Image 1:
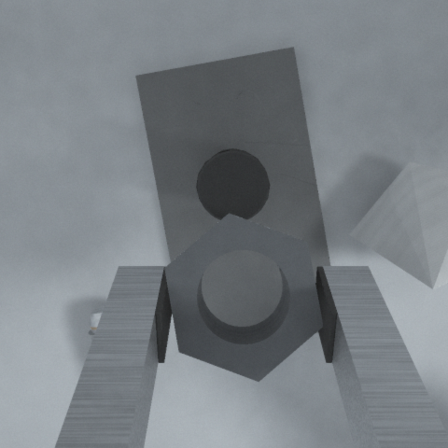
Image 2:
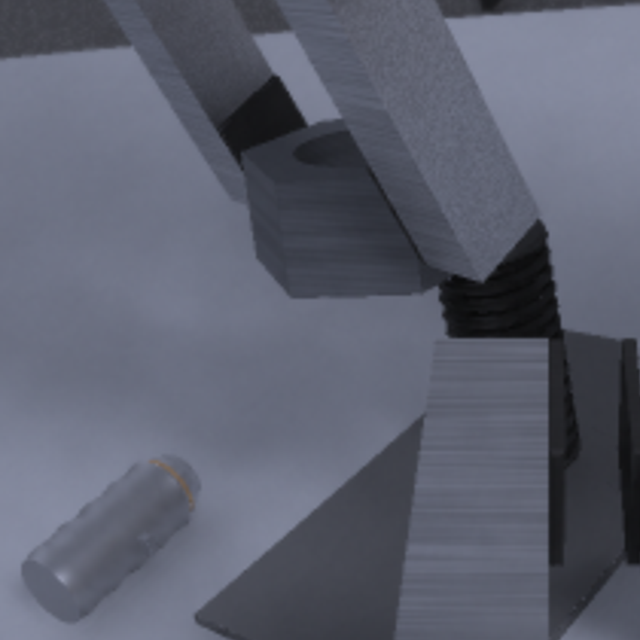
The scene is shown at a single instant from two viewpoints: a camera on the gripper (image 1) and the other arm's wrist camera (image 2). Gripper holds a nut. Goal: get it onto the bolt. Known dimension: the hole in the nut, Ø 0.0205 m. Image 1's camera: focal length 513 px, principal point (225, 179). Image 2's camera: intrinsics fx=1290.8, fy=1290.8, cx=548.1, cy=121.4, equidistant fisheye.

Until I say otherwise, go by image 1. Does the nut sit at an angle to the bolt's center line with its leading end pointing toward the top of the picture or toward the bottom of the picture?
down
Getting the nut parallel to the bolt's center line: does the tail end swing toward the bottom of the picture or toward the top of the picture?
down
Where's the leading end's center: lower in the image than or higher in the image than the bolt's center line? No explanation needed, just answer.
lower
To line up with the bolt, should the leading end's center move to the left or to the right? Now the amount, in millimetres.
left, 2 mm
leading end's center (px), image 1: (241, 285)
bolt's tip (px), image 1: (233, 186)
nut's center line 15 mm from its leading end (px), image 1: (243, 295)
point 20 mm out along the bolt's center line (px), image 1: (234, 193)
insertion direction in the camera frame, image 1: [0.00, -0.06, 1.00]
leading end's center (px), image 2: (375, 255)
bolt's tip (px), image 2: (487, 234)
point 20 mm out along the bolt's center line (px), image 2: (467, 120)
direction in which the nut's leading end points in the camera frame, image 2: [0.07, 0.96, 0.26]
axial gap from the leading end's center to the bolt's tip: 8 mm
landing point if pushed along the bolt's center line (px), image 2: (385, 302)
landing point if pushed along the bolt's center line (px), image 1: (241, 277)
